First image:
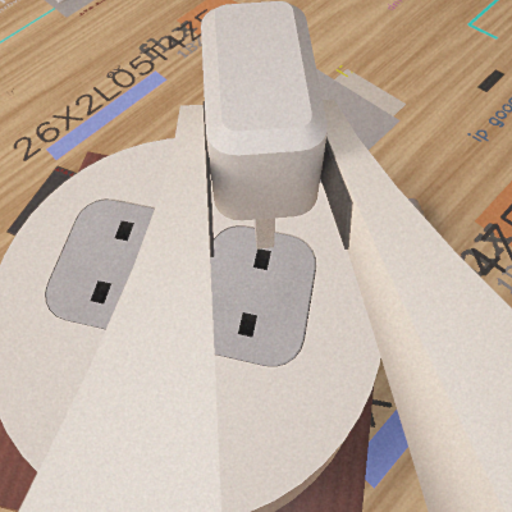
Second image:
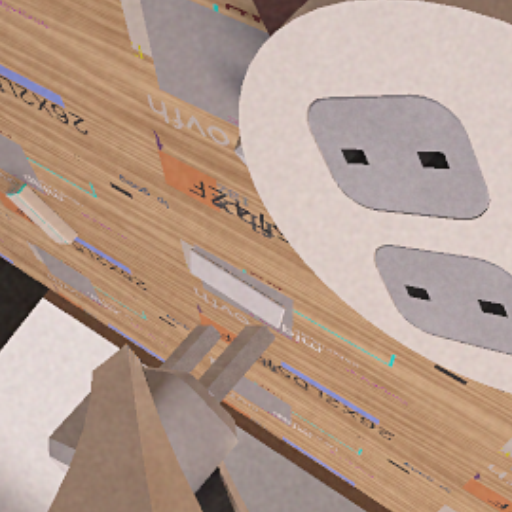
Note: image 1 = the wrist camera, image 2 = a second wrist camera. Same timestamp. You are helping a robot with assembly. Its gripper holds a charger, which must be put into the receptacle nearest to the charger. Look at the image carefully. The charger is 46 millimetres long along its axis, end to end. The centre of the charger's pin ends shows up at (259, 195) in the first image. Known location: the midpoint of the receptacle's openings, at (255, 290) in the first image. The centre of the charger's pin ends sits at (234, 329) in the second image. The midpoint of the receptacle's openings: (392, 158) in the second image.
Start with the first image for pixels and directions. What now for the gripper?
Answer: Twist the charger 16.9° clockwise, as seen from its back end. Then guide it straight in.
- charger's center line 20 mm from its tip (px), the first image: (259, 146)
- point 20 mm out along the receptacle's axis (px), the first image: (256, 262)
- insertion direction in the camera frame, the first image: [0.00, 0.61, 0.79]
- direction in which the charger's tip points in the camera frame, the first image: [0.02, 0.61, 0.79]
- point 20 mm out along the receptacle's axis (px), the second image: (339, 215)
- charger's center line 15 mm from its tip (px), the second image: (190, 379)
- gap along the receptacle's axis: 57.4 mm
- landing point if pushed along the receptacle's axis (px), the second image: (393, 158)
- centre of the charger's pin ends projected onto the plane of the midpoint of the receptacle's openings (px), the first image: (255, 291)
